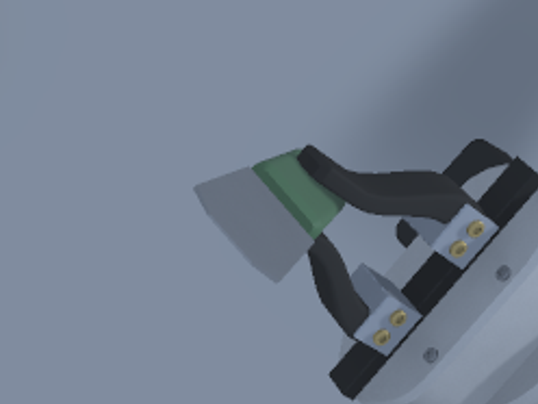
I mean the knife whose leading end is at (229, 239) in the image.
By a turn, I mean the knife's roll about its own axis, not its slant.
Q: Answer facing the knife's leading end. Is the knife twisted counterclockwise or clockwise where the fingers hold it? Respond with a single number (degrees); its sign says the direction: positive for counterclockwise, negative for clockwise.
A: -9.1
